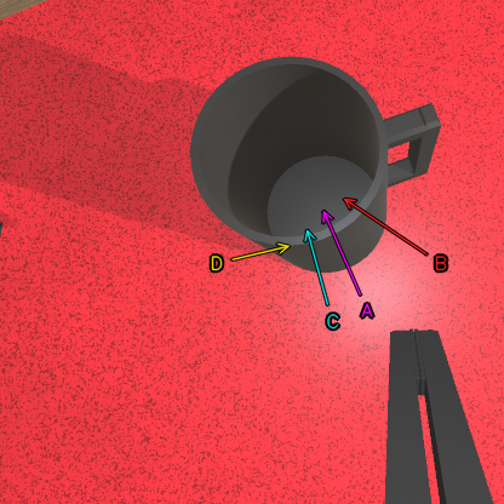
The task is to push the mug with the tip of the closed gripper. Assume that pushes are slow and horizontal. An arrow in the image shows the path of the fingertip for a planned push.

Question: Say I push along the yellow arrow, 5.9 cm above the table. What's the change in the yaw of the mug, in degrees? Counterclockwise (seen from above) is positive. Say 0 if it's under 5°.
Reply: 13
